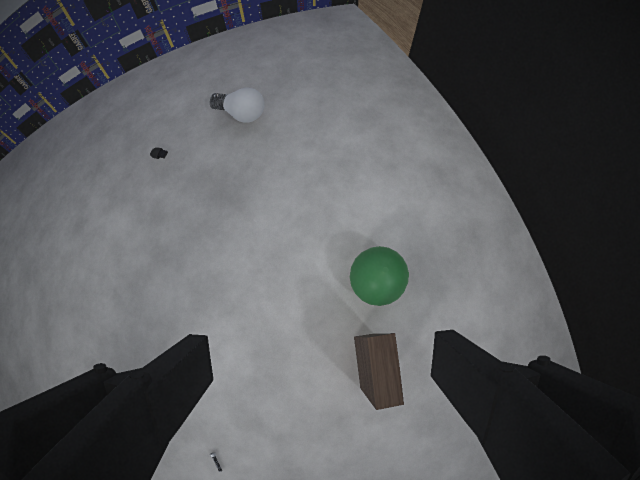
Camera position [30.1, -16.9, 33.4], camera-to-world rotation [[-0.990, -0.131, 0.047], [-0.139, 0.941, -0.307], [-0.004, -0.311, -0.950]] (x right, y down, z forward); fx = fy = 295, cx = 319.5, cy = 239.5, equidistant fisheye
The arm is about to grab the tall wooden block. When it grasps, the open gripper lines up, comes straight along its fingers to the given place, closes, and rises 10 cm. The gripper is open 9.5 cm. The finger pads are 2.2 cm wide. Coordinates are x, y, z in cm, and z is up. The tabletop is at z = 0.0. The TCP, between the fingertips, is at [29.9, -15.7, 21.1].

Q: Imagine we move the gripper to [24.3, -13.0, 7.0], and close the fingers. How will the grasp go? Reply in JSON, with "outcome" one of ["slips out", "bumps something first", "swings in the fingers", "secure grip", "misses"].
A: {"outcome": "secure grip"}
